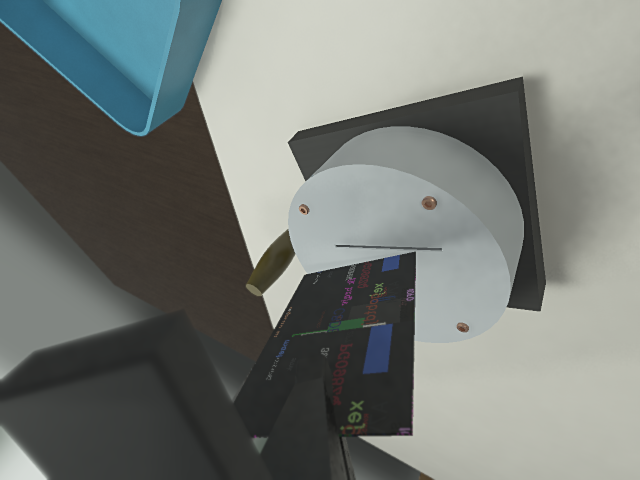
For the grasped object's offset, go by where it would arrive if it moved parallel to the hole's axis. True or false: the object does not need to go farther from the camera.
True

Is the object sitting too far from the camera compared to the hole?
Yes

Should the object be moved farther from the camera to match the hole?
No

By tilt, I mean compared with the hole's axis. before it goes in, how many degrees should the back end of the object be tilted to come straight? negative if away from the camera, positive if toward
-22.2°

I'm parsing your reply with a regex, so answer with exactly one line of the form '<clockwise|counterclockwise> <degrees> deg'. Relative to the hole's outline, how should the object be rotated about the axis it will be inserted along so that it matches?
clockwise 2.6 deg

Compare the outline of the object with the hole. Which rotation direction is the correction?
Clockwise

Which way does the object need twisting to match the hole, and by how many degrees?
Clockwise, 2.6°

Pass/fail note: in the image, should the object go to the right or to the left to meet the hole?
To the right

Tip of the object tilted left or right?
Left

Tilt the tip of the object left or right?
Right

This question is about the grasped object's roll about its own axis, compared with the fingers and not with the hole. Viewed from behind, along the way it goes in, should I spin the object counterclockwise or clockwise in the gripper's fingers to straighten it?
clockwise

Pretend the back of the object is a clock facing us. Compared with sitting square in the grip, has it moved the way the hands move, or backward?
It has moved backward, 3.2°.
